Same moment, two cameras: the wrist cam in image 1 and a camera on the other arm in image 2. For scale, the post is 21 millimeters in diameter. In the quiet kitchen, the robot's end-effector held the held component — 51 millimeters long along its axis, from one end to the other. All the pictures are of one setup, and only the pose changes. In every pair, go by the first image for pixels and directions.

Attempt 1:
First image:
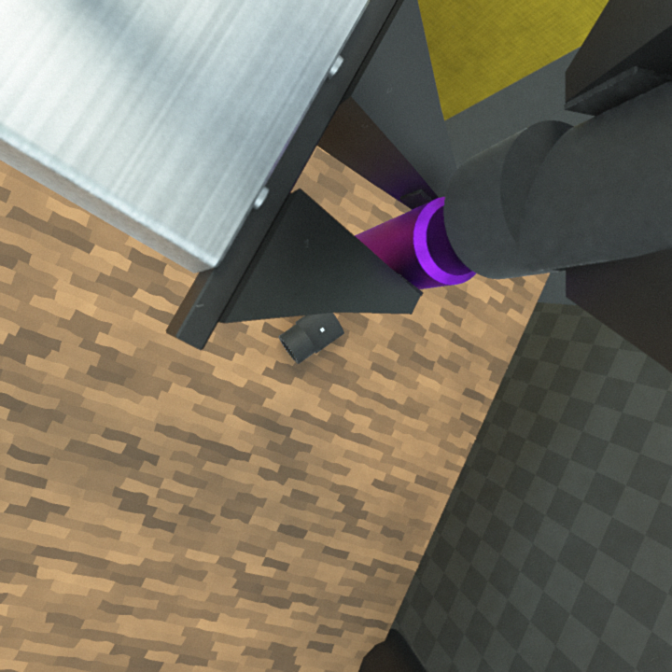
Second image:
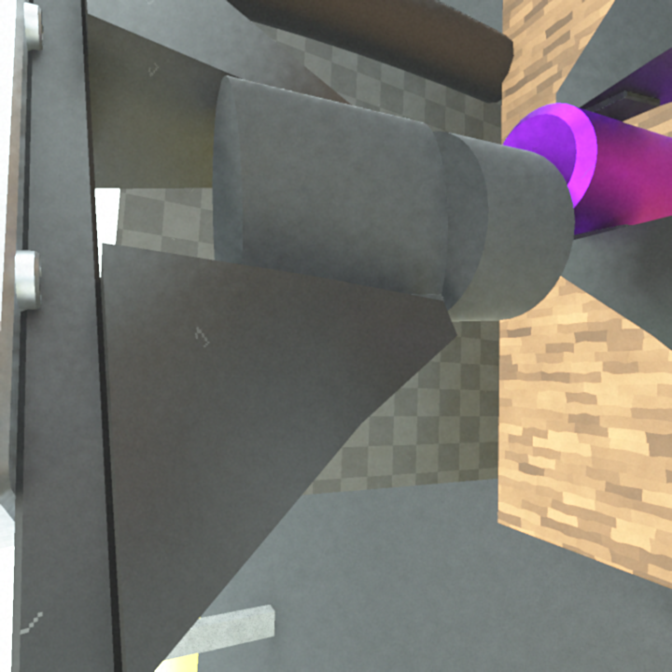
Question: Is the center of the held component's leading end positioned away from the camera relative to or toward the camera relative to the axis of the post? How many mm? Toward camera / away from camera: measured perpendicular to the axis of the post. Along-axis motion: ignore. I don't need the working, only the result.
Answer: Away, 12.7 mm
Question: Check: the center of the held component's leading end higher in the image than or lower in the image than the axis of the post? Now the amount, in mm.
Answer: Higher, 2.5 mm
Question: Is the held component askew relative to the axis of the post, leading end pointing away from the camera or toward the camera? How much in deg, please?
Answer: 0°
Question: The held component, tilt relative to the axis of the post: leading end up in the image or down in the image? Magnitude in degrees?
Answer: 0°
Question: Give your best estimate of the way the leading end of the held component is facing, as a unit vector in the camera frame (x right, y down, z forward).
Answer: [-0.37, -0.02, 0.93]

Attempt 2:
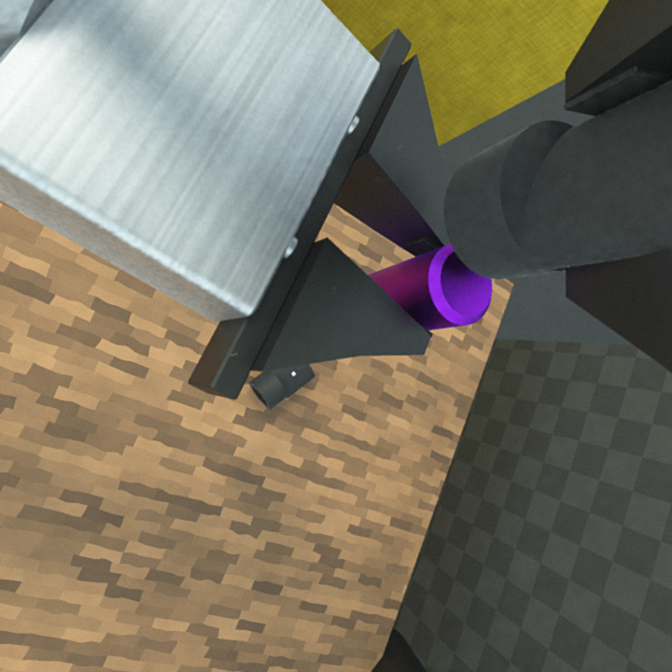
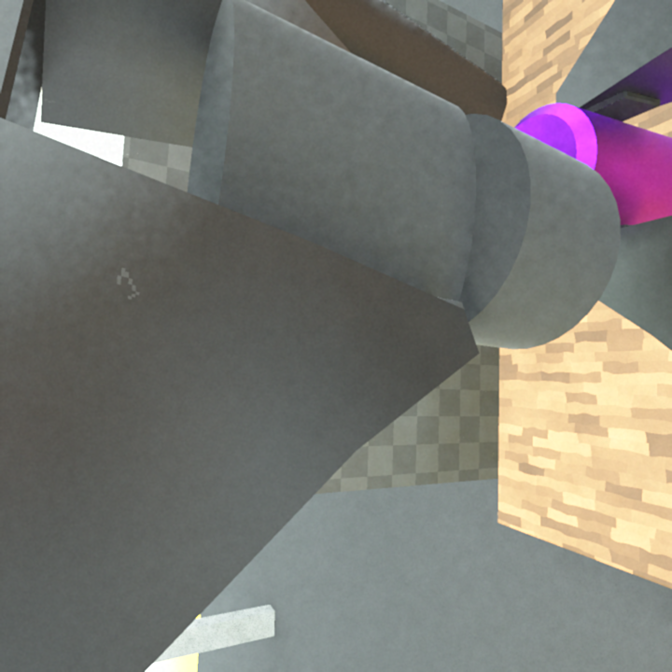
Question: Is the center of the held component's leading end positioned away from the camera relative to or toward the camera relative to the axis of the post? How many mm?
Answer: Away, 9.2 mm
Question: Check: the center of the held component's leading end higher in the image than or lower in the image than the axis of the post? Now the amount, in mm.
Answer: Higher, 13.2 mm
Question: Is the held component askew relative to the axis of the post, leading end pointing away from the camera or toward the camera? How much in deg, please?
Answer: Away, 7°
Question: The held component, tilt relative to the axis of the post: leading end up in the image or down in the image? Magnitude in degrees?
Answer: Up, 3°
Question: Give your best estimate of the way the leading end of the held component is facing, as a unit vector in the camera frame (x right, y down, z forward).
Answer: [-0.37, -0.02, 0.93]
